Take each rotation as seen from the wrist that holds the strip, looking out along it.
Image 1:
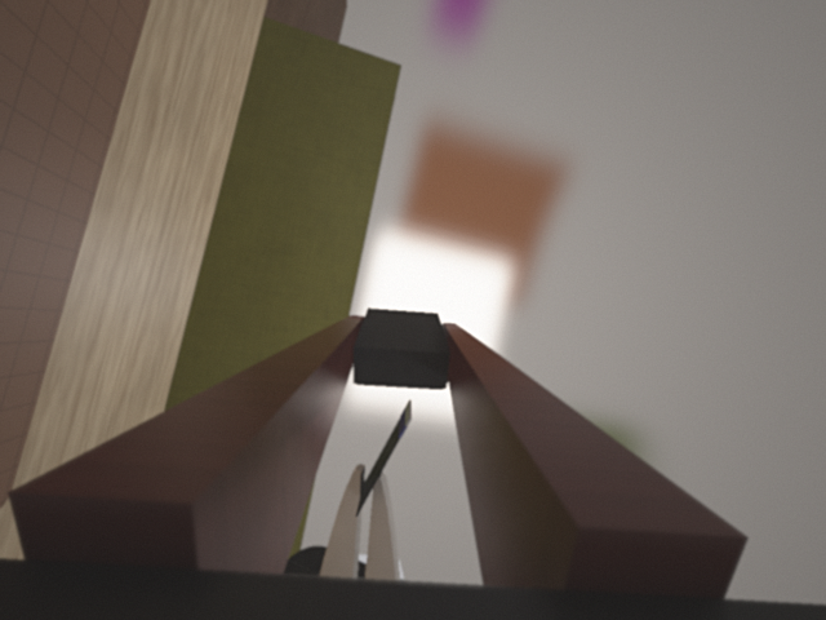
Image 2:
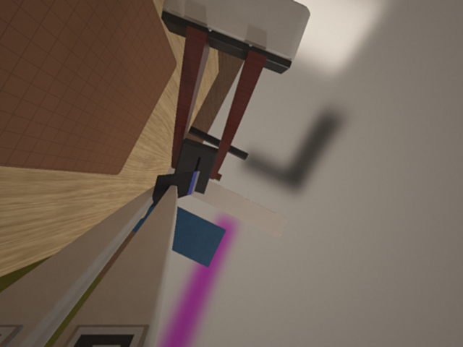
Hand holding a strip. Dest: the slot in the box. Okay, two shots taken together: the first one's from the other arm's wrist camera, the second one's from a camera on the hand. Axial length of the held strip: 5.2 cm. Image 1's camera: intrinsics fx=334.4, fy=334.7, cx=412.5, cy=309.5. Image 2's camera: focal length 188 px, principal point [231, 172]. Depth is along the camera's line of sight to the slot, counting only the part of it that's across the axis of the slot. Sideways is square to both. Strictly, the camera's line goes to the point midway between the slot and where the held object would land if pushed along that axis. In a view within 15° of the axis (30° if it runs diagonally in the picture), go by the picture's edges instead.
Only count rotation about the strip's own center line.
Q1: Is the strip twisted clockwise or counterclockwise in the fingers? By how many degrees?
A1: 18.0° clockwise
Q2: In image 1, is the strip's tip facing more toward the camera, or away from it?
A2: Toward
